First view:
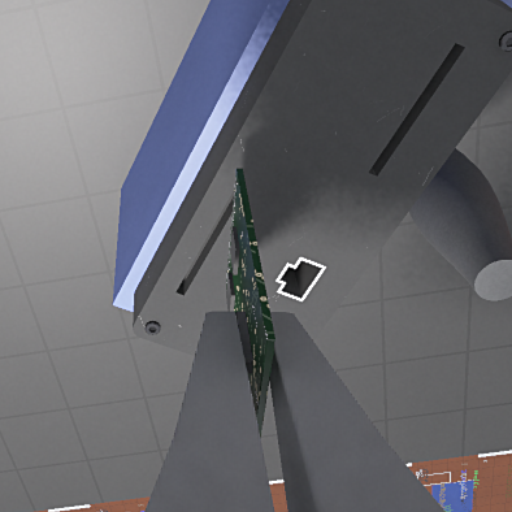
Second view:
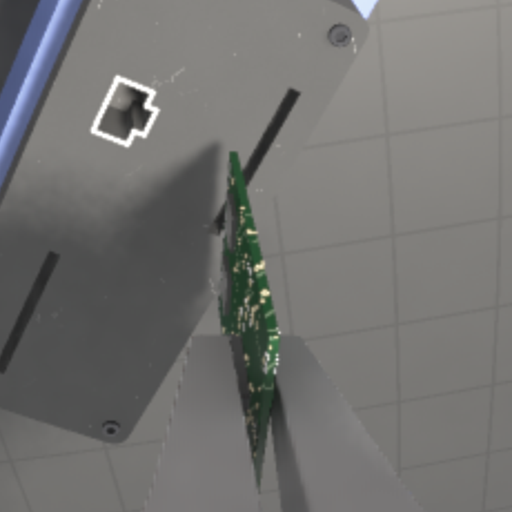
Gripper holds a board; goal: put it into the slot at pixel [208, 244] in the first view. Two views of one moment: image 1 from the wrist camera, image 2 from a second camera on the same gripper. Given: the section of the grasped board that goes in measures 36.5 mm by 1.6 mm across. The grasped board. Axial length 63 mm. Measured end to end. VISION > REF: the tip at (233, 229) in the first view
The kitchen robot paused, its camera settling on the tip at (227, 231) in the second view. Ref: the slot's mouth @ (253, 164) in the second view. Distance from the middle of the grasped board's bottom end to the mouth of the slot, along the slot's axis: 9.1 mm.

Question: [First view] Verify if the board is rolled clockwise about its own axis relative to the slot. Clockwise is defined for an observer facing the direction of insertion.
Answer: No

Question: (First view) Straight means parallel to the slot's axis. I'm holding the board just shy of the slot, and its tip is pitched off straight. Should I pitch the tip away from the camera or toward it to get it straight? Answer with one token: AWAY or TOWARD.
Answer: AWAY

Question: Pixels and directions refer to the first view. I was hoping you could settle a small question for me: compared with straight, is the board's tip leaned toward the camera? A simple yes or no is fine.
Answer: Yes

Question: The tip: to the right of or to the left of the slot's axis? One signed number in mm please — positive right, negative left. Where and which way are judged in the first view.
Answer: 7.3

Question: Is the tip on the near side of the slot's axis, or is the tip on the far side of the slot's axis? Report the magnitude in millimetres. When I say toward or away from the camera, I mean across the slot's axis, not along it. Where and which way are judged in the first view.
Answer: Near side, 9.7 mm

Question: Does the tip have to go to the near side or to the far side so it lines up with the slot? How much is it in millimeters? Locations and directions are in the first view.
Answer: Far side, 9.7 mm
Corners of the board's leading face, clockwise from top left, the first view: (236, 167), (242, 167), (231, 284), (225, 284)
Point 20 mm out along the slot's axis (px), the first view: (212, 287)
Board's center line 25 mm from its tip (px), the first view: (242, 289)
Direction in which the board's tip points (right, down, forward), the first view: [0.00, -0.60, 0.80]
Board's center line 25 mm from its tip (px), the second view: (239, 298)
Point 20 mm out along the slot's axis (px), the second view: (264, 213)
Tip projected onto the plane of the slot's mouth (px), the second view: (223, 208)
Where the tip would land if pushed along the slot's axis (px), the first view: (230, 211)
